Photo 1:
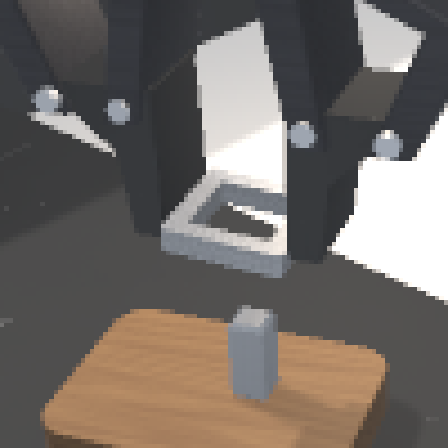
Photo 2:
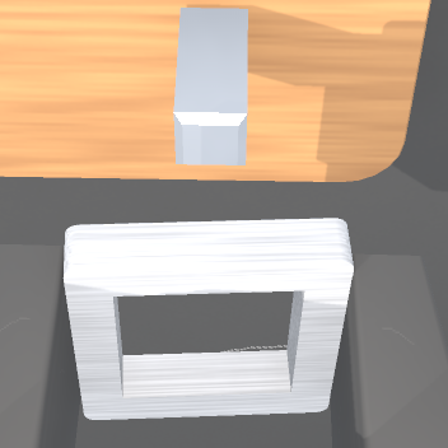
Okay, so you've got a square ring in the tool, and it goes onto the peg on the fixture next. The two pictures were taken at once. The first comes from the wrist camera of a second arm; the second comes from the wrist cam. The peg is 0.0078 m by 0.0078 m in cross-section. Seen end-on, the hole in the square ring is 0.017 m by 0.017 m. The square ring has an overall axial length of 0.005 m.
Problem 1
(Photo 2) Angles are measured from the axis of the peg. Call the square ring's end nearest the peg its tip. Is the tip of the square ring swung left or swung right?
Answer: It's swung left.

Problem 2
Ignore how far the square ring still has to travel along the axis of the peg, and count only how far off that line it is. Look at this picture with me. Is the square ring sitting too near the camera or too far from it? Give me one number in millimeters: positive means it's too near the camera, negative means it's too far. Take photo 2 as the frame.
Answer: -1 mm
